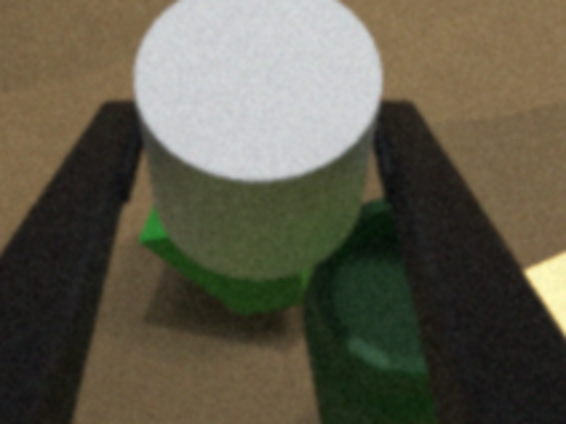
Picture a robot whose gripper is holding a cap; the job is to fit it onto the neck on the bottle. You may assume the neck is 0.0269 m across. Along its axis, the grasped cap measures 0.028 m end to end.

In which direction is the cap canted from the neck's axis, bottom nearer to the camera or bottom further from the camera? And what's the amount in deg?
2.1° nearer
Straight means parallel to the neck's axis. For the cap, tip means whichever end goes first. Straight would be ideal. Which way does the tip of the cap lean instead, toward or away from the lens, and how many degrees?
Toward the lens, 2.1°
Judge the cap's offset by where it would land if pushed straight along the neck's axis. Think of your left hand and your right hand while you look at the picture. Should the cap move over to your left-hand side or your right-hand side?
It should move over to the right-hand side.
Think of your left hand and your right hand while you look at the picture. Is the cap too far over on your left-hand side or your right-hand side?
It's too far over on the left-hand side.
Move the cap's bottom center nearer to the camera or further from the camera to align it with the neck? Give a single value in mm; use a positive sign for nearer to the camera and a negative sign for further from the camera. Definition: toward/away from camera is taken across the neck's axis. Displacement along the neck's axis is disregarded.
15.8
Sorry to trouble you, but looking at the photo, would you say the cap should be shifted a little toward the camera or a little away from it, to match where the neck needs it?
toward
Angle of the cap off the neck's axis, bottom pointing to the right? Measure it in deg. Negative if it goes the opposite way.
-5.6
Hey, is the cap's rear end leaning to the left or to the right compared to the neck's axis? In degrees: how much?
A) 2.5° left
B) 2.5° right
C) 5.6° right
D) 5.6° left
C
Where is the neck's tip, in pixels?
(406, 278)
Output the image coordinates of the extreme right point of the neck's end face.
(497, 271)
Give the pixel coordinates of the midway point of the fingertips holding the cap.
(258, 111)
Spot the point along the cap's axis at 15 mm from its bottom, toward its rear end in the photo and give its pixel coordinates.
(258, 126)
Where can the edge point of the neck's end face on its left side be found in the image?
(316, 286)
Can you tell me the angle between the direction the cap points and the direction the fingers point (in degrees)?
57.4
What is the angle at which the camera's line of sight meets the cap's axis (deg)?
29.3
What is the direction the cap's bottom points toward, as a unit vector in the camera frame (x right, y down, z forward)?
[0.00, 0.64, 0.77]
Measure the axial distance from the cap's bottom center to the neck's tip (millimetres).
3.4
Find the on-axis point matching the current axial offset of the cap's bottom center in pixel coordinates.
(407, 269)
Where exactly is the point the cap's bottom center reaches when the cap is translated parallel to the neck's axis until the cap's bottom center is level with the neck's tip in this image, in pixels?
(260, 190)
